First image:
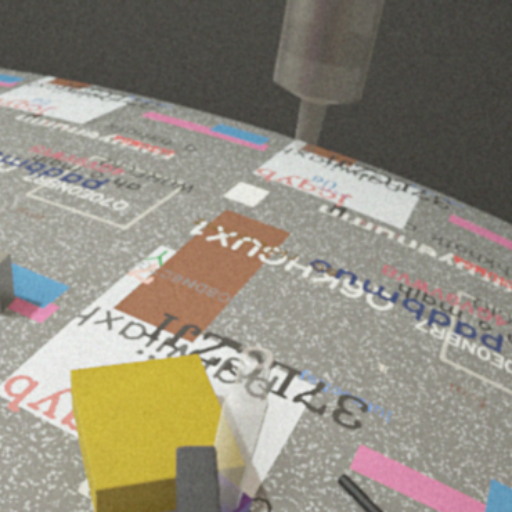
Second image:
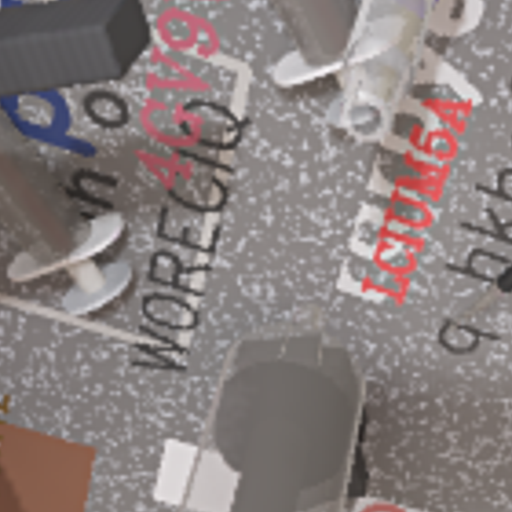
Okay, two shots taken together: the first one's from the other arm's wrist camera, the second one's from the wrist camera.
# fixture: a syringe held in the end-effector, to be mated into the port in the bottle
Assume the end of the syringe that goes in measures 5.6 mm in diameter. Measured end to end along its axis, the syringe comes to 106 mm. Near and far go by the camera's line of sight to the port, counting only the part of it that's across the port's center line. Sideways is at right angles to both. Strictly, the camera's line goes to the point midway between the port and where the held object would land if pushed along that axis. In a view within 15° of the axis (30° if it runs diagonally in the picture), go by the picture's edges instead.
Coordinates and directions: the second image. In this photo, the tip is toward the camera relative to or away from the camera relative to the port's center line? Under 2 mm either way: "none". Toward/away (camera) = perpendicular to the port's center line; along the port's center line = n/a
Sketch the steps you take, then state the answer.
The second image: tip at (311, 316), port at (365, 119)
The first image: tip at (303, 149), port at (258, 356)
Let g be the gap along the axis, d the offset away from the second image's camera, and s the offset to the right in the second image
s ≈ 0.2 mm
In the second image it looks 29.3 mm out along the axis: 0.47 g + 0.88 d = 29.3
In the first image it looks 48.3 mm out along the axis: 0.76 g - 0.16 d + 0.63 s = 48.3
Solving: g = 63.3 mm, d = -0.5 mm
=> none
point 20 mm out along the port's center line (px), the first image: (271, 301)
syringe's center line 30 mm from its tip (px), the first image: (330, 23)
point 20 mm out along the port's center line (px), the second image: (350, 174)
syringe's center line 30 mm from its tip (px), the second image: (278, 448)
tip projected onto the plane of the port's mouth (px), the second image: (367, 116)
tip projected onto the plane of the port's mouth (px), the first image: (256, 355)
